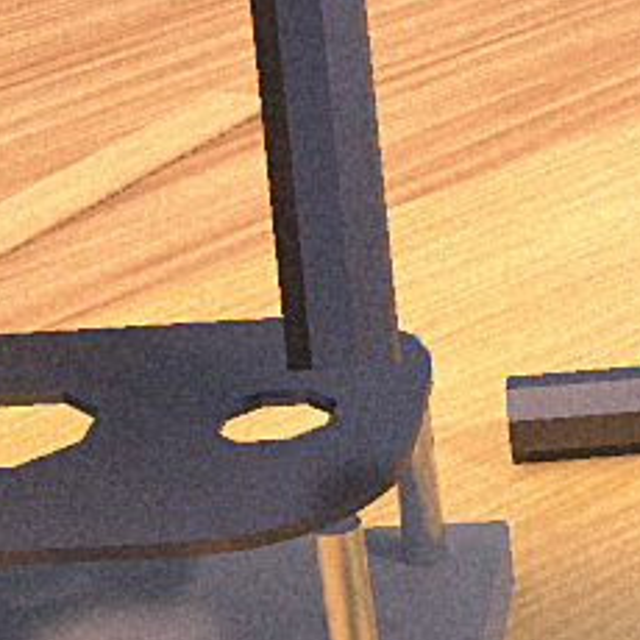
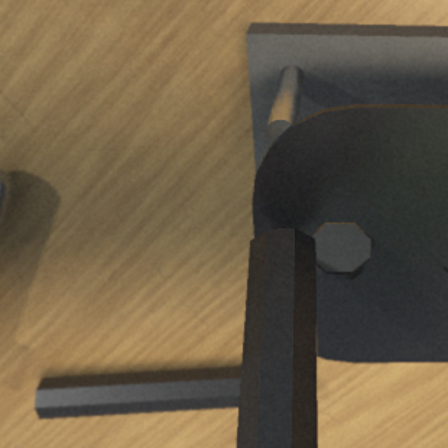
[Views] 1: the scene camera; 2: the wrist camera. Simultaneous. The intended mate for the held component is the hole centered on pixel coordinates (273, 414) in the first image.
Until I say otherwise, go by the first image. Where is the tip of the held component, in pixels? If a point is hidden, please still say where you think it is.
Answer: (345, 365)

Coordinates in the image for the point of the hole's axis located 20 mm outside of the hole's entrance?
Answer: (246, 231)

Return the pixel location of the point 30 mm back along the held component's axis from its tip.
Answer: (314, 62)

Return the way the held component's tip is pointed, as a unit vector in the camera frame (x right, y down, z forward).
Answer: [0.10, 0.99, 0.05]

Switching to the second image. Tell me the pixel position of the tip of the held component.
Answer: (283, 247)

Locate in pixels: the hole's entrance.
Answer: (339, 251)

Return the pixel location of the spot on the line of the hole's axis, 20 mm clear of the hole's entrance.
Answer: (339, 325)

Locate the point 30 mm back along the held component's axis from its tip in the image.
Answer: (278, 424)

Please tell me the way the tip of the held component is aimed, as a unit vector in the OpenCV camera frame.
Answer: [-0.06, -0.77, 0.64]

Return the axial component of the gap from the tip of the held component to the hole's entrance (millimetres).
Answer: 7.5 mm

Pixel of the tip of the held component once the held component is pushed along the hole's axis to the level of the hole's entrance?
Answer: (287, 223)

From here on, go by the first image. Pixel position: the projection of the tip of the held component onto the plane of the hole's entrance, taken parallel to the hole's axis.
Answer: (354, 434)

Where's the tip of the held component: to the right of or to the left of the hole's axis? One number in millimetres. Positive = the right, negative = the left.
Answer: 7.8

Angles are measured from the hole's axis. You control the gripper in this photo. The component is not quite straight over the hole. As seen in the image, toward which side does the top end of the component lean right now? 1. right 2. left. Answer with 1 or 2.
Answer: 1

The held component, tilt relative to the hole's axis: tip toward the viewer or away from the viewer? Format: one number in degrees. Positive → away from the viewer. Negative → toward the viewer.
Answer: -20

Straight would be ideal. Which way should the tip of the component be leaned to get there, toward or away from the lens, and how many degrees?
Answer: Away from the lens, 20°

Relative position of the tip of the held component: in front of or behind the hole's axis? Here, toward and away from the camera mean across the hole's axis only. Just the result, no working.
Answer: in front

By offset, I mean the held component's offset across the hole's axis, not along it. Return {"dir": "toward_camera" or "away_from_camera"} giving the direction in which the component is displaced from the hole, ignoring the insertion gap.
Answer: {"dir": "toward_camera"}

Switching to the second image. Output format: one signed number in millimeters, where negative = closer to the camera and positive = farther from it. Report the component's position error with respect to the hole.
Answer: -5.5

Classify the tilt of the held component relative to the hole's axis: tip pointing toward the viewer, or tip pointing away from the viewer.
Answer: toward

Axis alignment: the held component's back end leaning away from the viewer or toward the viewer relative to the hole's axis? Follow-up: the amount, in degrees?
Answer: away, 20°
